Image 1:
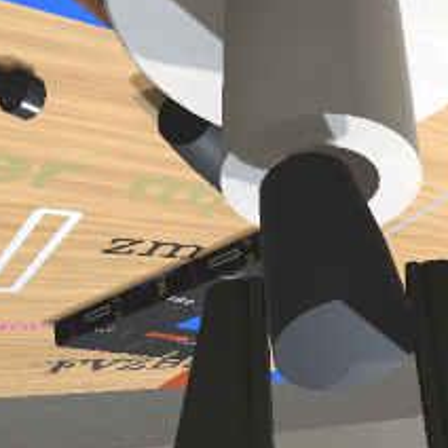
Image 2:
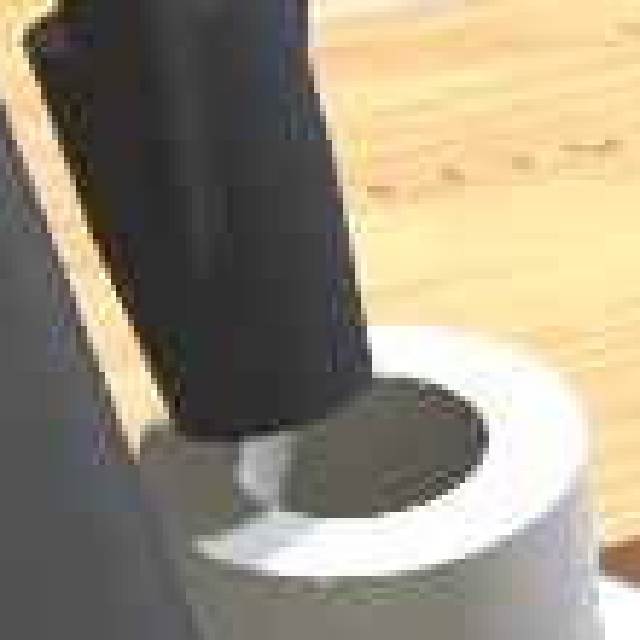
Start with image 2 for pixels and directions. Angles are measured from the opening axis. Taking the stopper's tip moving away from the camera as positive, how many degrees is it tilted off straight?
-12°

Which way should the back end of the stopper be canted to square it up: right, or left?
It should be canted right.

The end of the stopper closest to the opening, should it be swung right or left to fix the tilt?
It should be swung left.

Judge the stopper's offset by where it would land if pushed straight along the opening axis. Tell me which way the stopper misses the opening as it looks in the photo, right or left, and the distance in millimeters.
Left, 5.2 millimeters

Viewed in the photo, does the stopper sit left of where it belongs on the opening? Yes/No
Yes

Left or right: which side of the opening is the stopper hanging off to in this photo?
left
